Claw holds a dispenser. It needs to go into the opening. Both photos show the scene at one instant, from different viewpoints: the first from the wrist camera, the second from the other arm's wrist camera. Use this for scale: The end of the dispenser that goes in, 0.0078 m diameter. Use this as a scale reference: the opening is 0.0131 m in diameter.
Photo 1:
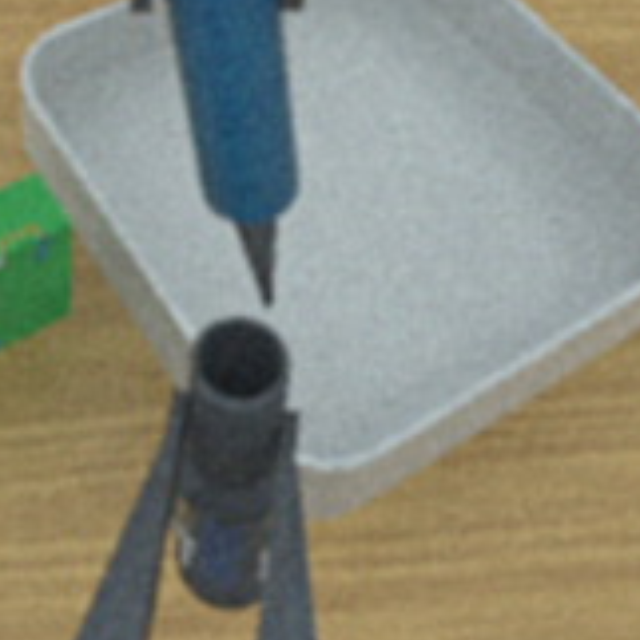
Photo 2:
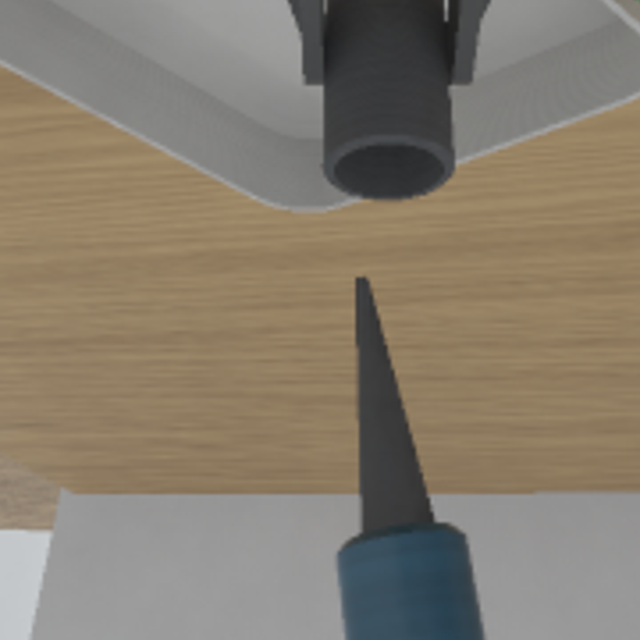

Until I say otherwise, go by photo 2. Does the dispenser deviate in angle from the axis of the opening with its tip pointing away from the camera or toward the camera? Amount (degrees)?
toward, 1°

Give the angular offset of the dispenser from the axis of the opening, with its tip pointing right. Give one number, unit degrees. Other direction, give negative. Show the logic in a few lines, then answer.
Tip at [361, 279]
30 mm back along its center line: [403, 563]
If it were straight, that would be at [364, 565]
The difference has a component of 38.9 px right
At about 10.11 px/mm, that's 38.9 / 10.11 = 3.8 mm
Its tail end leans asin(3.8 / 30) = 7° that way, so its tip points left
Answer: -7

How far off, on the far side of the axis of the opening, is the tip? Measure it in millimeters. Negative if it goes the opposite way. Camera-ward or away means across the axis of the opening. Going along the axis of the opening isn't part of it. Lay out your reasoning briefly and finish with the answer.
Photo 2: tip at [361, 279], opening at [389, 171]
Photo 1: tip at [268, 303], opening at [239, 360]
Let g be the gap along the axis, d the offset away from photo 2's camera, and s the offset to the right in photo 2
s ≈ -3.5 mm
In photo 2 it looks 12.2 mm out along the axis: 0.88 g + 0.48 d + 0.01 s = 12.2
In photo 1 it looks 8.5 mm out along the axis: 0.48 g + 0.88 d + 0.06 s = 8.5
Solving: g = 12.1 mm, d = 3.3 mm
Answer: +3.3

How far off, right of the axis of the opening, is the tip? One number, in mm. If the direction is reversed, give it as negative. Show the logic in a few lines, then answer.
Tip at [361, 279], opening at [389, 171]
Gap along the axis ≈ 12.1 mm
Pushed straight in, it lands at [360, 185]
Its miss has a component of 28.8 px left
Scale that way ≈ 8.31 px/mm
Offset = 28.8 / 8.31 = 3.5 mm
Answer: -3.5
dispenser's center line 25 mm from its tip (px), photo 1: [252, 200]
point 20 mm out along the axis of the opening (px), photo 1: [243, 291]
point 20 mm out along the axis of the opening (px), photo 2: [393, 334]
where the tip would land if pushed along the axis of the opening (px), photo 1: [264, 344]

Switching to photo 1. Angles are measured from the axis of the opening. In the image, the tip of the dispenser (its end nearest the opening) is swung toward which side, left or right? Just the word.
right

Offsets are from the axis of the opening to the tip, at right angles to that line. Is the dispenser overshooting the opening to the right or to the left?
right

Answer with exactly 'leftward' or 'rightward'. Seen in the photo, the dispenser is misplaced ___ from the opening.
rightward
